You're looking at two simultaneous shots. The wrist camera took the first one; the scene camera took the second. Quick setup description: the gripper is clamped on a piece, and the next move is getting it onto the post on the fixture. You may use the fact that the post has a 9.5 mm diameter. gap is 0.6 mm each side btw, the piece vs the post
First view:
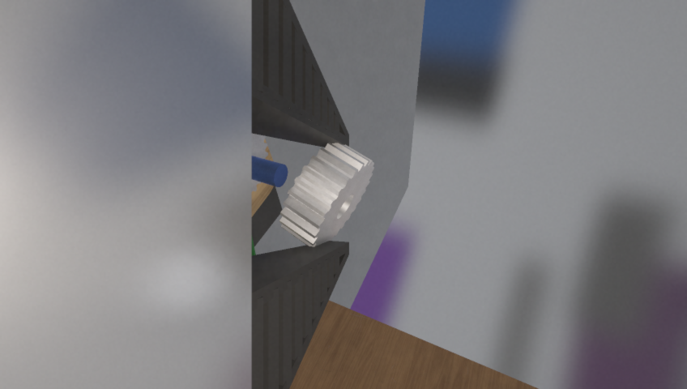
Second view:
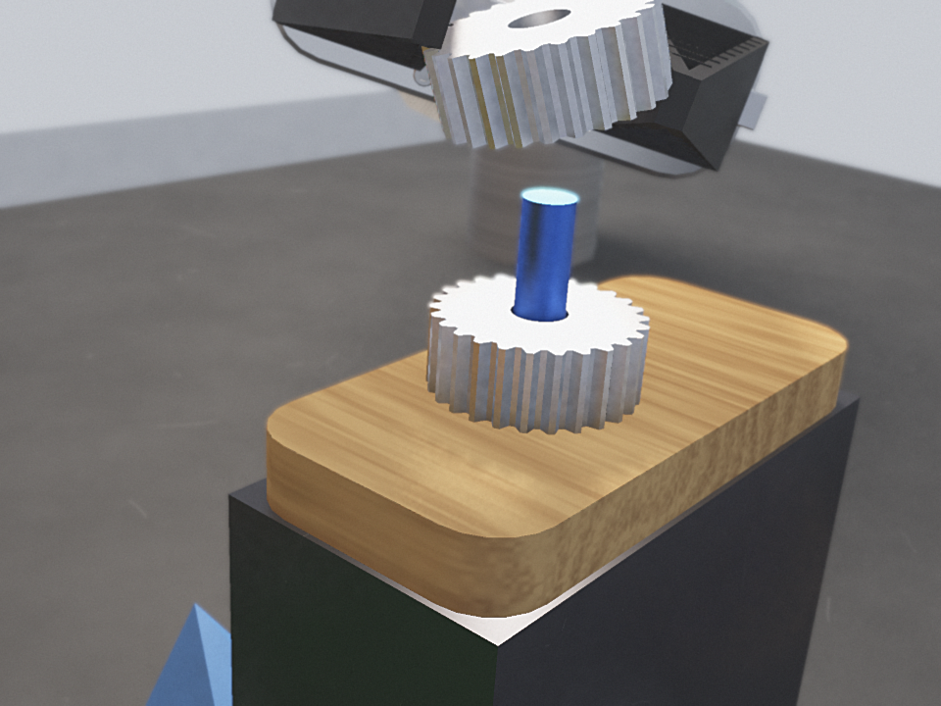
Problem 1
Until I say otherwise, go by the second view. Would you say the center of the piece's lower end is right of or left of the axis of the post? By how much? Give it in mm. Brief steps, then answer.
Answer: Leading end at (556, 105), post at (550, 196)
Gap along the axis ≈ 15.5 mm
Pushed straight on, it lands at (548, 195)
Its miss has a component of 1.8 px left
Scale that way ≈ 5.83 px/mm
Offset = 1.8 / 5.83 = 0.3 mm
Final answer: Left, 0.3 mm
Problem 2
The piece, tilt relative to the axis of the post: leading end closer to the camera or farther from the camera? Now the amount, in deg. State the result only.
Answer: Farther, 6°
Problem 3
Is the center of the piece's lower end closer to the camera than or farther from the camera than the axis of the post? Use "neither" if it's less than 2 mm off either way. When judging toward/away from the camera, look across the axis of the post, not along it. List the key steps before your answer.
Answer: The second view: leading end at (556, 105), post at (550, 196)
The first view: leading end at (313, 186), post at (281, 175)
Let g be the gap along the axis, d the offset away from the second view's camera, and s the offset to the right in the second view
s ≈ -0.3 mm
In the second view it looks 15.2 mm out along the axis: 0.97 g + 0.26 d = 15.2
In the first view it looks 12.8 mm out along the axis: 0.85 g - 0.52 d = 12.8
Solving: g = 15.5 mm, d = 0.7 mm
Final answer: neither
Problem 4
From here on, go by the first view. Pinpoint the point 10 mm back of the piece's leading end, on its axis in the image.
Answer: (335, 200)
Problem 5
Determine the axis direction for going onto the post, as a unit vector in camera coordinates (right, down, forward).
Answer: [-0.90, -0.26, 0.35]
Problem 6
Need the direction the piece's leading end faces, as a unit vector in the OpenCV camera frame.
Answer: [-0.82, -0.52, 0.24]
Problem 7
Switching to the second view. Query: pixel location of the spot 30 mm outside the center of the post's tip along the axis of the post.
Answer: (566, 16)
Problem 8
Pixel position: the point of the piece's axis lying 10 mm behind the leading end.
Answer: (544, 46)
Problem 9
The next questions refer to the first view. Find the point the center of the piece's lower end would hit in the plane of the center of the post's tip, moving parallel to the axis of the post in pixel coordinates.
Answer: (279, 176)
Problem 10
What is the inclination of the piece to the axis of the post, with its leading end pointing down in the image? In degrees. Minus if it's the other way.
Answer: -16
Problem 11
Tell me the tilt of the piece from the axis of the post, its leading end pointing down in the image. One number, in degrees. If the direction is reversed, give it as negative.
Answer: -16
